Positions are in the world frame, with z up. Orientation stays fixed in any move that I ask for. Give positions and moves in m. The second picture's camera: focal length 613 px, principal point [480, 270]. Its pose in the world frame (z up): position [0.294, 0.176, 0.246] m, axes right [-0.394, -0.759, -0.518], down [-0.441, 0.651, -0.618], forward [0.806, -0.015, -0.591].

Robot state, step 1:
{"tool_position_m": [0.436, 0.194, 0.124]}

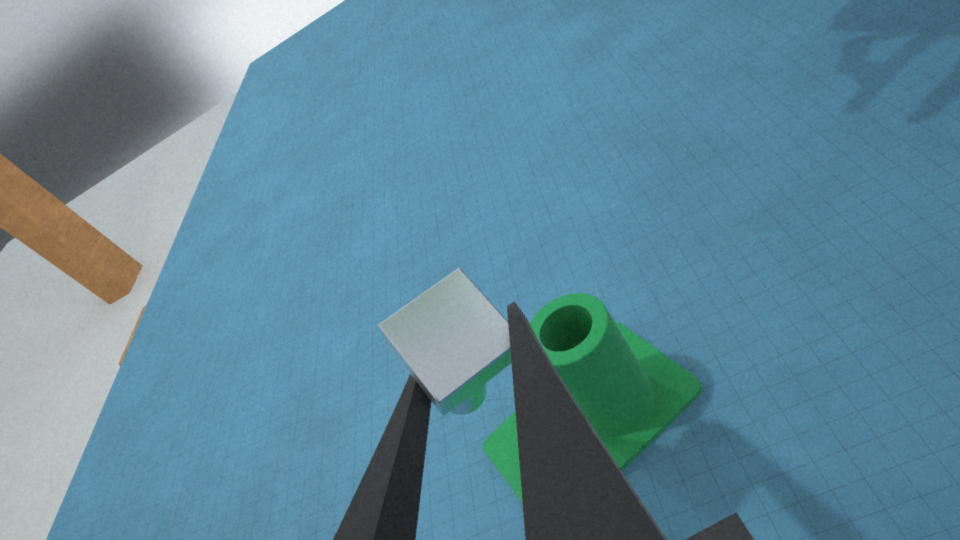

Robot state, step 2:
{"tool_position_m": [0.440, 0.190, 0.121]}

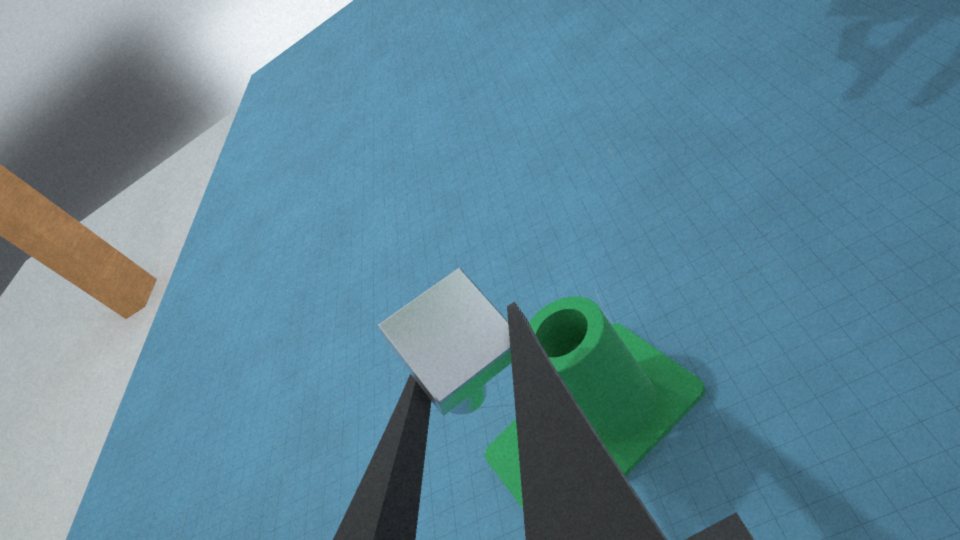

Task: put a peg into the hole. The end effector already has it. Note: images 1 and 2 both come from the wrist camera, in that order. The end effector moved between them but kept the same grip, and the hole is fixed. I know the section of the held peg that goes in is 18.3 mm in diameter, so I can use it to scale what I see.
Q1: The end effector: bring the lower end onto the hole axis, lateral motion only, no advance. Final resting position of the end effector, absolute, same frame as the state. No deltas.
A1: [0.435, 0.149, 0.121]
